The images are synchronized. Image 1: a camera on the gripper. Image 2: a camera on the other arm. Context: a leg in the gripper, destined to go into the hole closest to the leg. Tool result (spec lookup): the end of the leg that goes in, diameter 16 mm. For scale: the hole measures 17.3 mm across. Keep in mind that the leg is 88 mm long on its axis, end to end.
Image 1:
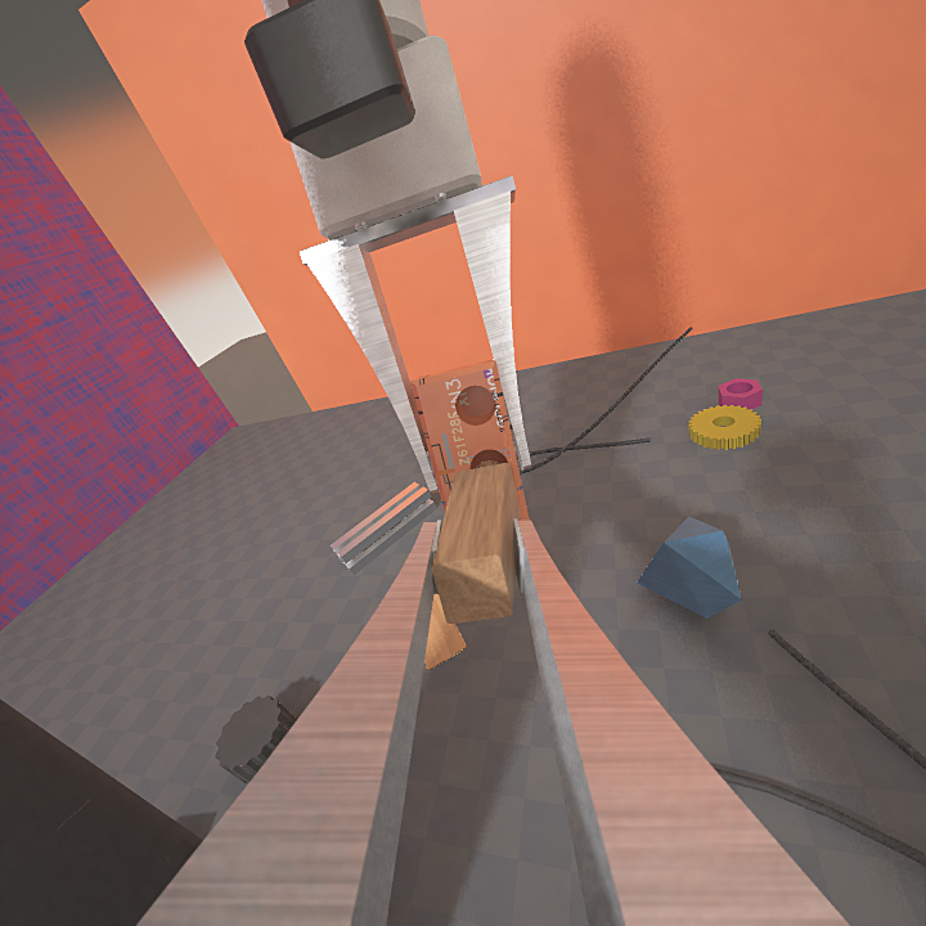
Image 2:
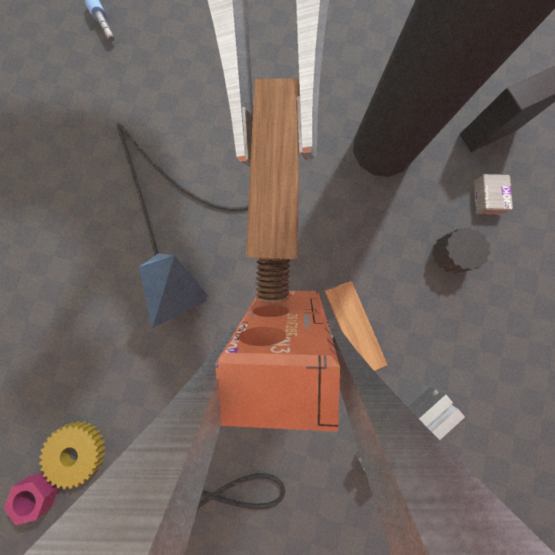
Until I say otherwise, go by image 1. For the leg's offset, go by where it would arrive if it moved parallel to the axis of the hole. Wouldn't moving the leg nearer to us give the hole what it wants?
Yes
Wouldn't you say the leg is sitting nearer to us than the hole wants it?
No
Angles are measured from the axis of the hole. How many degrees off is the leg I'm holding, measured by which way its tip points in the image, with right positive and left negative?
2°
